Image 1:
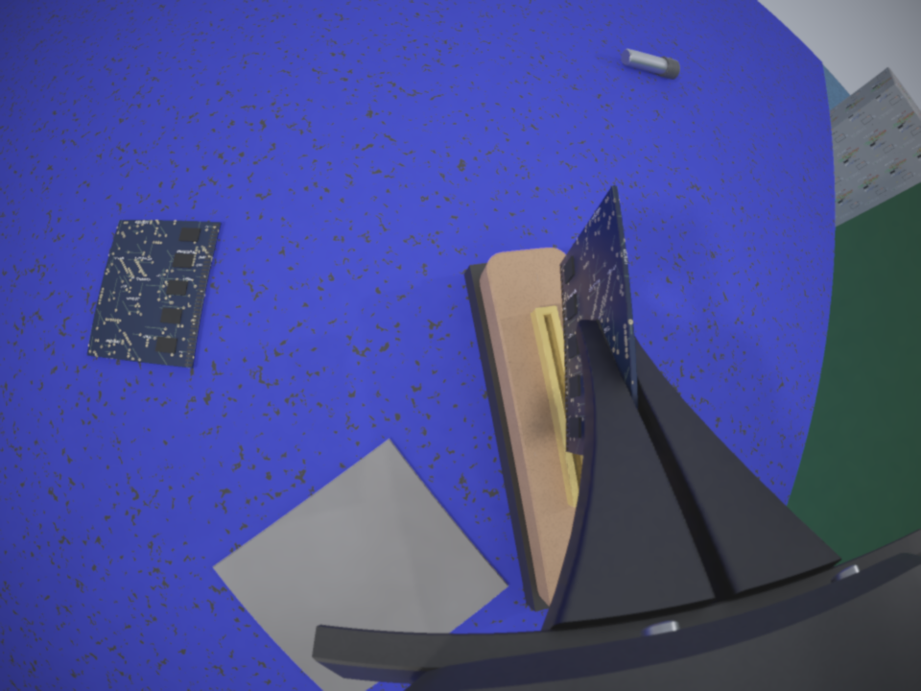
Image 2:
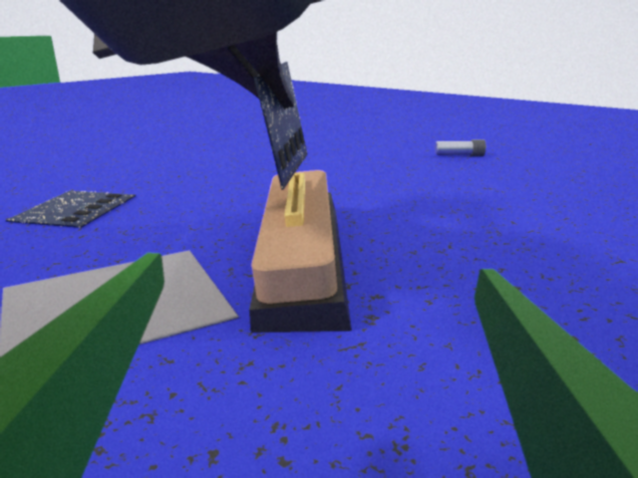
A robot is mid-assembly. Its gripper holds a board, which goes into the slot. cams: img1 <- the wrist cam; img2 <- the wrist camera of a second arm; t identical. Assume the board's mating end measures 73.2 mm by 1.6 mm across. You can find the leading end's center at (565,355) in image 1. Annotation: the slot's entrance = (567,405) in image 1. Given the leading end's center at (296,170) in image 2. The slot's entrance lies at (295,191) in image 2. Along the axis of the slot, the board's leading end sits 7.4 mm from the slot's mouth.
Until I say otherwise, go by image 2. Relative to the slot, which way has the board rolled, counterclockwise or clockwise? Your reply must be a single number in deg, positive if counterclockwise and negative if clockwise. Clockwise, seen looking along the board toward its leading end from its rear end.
-11
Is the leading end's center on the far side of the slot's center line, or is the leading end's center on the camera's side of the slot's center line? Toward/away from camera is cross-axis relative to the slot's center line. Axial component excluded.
Far side
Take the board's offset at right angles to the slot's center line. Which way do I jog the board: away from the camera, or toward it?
toward
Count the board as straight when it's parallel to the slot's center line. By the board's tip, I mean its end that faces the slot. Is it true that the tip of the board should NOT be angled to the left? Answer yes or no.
no
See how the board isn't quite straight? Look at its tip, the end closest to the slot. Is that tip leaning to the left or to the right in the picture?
Right
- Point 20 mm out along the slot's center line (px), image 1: (587,401)
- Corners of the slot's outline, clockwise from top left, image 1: (543,314), (551,313), (587,496), (580,498)
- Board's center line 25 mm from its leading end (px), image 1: (585,343)
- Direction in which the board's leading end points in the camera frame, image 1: [-0.03, 0.18, 0.98]
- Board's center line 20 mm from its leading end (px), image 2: (289,140)
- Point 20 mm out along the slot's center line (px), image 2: (291,158)
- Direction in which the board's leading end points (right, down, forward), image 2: [0.20, 0.90, 0.38]
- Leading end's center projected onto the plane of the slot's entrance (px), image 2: (297,181)
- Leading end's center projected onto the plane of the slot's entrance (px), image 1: (559,358)
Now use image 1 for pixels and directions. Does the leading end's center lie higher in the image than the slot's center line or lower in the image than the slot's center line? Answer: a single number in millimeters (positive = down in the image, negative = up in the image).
-18.8
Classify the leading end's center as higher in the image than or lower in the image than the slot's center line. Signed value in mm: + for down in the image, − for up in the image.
-18.8
